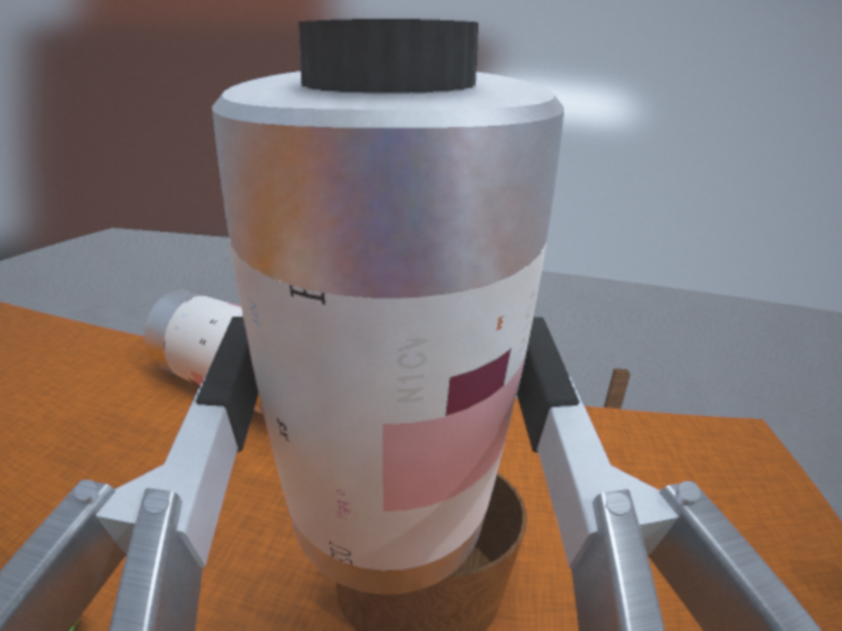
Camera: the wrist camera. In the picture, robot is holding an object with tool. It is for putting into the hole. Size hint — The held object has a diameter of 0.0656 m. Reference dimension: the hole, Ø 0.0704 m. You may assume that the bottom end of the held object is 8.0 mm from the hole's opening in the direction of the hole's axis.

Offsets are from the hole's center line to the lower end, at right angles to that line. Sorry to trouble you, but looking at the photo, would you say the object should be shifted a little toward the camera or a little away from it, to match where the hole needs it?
away

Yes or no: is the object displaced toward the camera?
Yes

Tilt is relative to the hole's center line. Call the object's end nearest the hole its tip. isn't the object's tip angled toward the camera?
no
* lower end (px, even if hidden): (387, 512)
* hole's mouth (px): (432, 505)
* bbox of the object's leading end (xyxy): [299, 447, 475, 590]
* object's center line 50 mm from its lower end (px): (387, 416)
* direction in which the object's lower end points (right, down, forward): [0.00, 0.85, 0.52]
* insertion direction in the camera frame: [-0.06, 0.95, 0.29]
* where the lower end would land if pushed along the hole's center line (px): (386, 528)
